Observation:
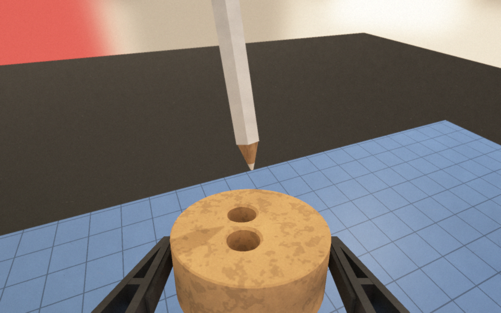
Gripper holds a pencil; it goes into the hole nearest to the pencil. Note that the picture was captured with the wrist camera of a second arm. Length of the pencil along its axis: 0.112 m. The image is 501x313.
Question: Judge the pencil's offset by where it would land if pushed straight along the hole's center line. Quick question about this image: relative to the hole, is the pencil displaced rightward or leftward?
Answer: It's displaced rightward.
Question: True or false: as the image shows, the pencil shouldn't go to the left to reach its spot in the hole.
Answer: False
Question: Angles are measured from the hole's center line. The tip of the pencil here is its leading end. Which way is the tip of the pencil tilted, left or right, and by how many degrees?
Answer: Right, 9 degrees
